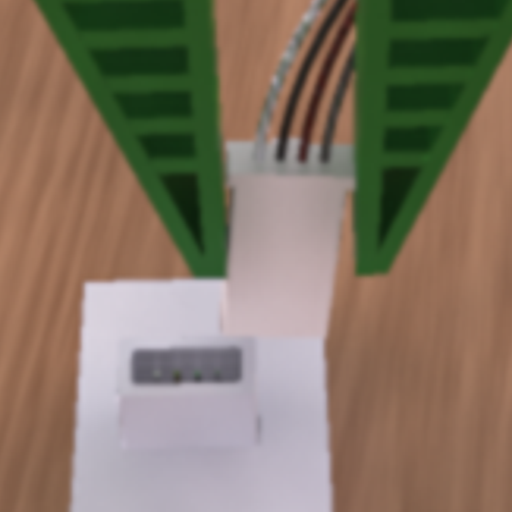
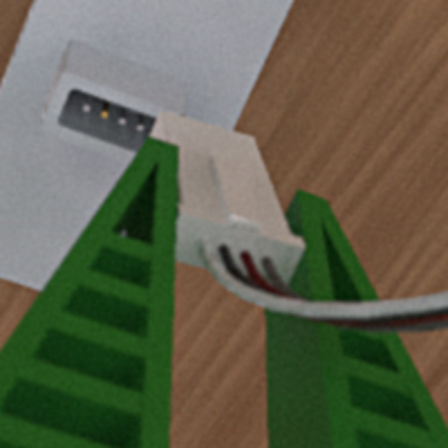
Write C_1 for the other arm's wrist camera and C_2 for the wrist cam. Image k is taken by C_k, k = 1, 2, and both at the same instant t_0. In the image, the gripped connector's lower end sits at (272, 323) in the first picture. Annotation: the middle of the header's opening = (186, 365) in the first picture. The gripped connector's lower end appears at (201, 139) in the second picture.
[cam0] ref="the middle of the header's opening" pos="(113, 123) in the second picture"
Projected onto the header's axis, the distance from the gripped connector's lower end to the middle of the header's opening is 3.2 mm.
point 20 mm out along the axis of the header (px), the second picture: (104, 202)
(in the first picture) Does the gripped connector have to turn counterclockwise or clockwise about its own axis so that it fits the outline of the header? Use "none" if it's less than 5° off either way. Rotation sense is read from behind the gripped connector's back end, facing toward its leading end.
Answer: none
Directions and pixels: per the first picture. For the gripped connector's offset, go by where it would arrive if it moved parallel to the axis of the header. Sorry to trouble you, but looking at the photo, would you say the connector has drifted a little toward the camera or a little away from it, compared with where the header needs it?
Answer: away
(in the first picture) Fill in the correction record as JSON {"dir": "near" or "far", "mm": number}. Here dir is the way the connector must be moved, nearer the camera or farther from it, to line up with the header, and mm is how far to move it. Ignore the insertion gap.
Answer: {"dir": "near", "mm": 3.2}
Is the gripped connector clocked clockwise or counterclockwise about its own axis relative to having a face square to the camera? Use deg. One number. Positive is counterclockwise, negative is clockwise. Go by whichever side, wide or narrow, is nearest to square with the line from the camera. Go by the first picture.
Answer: 7
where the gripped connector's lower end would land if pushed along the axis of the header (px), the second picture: (200, 128)
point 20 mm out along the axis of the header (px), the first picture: (177, 257)
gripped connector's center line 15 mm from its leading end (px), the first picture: (282, 236)
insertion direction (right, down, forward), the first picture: [0.04, 0.68, 0.74]
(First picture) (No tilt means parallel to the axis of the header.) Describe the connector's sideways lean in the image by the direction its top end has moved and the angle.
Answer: Right, 6°
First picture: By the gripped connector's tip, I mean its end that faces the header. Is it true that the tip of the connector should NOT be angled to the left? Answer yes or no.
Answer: yes
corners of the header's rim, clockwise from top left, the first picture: (131, 348), (241, 346), (242, 382), (130, 385)
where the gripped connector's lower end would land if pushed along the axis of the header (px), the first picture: (273, 340)
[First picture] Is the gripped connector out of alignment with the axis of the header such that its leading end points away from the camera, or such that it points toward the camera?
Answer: toward
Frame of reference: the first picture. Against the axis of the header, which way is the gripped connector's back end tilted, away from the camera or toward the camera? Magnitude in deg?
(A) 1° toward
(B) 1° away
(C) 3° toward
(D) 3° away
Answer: D
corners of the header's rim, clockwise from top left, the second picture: (71, 86), (170, 122), (154, 159), (55, 124)
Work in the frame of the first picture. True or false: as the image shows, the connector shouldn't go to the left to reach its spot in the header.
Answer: False
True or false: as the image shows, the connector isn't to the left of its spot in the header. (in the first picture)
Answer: True
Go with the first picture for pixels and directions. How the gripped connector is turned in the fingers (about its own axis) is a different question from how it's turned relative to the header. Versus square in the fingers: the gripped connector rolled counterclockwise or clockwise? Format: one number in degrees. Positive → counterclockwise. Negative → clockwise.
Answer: 1
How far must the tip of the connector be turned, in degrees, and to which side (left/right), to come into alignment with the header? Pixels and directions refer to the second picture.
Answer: 6 degrees, right
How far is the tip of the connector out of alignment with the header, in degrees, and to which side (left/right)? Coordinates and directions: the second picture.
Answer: 6 degrees, left
